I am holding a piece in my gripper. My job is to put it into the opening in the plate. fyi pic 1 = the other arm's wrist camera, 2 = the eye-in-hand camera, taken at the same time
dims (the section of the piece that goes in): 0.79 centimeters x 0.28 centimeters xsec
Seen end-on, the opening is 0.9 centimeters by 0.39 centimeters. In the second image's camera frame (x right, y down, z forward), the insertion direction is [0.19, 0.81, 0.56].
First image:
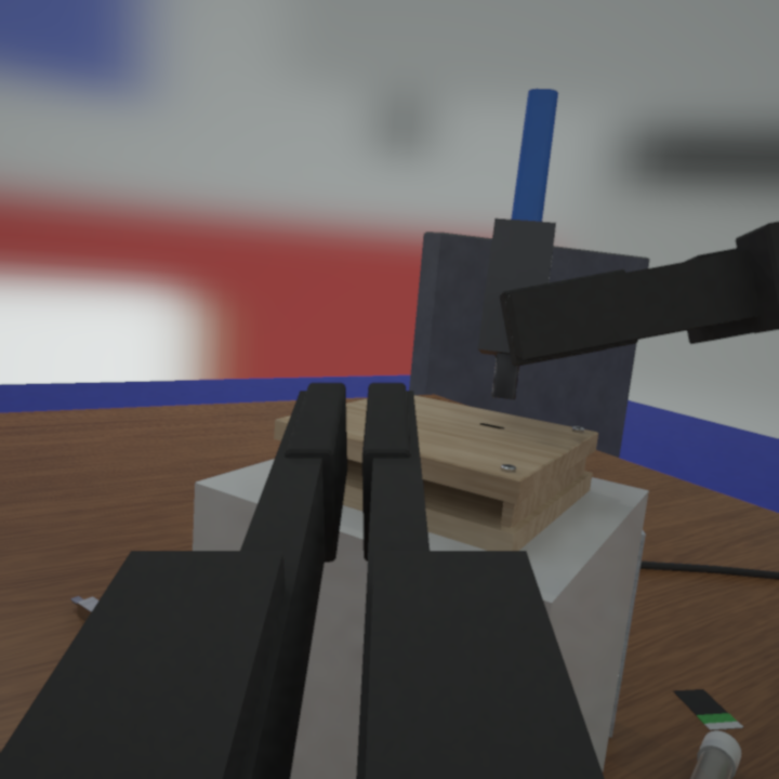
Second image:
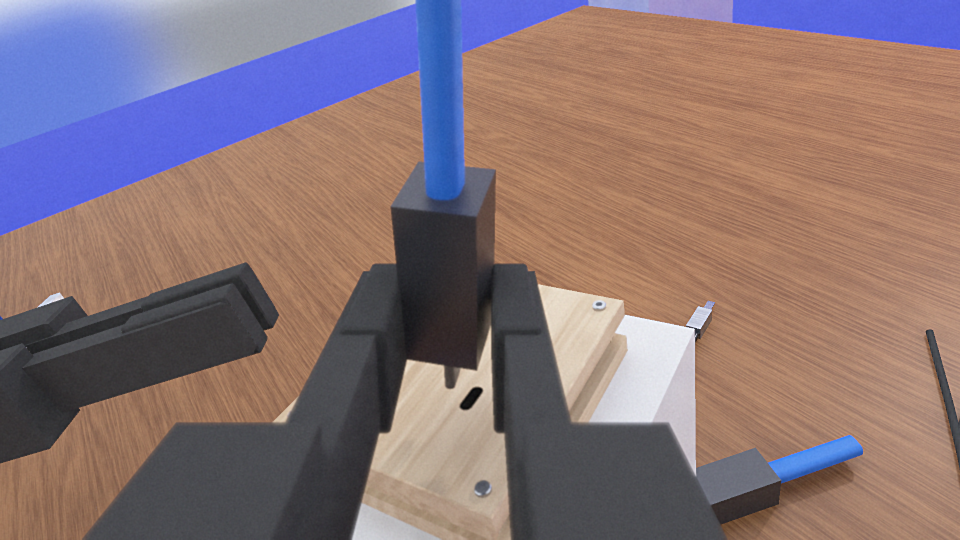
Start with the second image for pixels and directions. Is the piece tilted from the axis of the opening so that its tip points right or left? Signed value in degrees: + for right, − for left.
-10

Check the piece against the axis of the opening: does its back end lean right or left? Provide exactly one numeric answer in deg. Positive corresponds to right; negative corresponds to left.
10

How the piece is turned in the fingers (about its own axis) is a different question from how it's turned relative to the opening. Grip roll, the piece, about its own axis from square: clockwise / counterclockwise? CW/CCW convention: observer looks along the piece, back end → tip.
Clockwise

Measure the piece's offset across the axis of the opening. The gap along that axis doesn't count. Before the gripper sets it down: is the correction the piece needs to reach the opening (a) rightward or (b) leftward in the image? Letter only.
a

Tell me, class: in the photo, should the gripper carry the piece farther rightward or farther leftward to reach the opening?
It should carry it farther rightward.

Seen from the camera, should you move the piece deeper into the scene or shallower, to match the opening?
Deeper

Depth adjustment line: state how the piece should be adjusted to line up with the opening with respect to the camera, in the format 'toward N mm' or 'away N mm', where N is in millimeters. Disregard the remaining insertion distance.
away 1.5 mm

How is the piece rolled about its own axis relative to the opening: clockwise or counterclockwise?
Counterclockwise

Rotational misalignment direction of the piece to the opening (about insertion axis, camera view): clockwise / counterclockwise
counterclockwise

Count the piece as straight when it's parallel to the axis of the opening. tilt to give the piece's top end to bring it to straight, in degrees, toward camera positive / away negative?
-5°

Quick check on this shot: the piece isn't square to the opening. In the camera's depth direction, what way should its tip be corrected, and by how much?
Toward the camera, 5°
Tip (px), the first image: (503,398)
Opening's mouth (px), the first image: (491,426)
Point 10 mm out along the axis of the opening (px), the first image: (495,396)
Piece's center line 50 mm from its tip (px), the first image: (523,247)
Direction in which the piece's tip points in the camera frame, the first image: [-0.13, 0.99, -0.01]
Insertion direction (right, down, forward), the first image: [-0.09, 0.98, 0.18]
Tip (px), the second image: (452,378)
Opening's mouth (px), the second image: (471,398)
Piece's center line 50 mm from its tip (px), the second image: (446,214)
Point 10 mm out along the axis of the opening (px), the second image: (463,371)
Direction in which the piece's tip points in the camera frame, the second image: [0.00, 0.80, 0.60]
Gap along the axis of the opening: 10.2 mm
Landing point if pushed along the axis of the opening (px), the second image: (460,405)
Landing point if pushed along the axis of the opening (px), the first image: (499,428)

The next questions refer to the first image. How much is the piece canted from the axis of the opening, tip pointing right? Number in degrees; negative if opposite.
-1
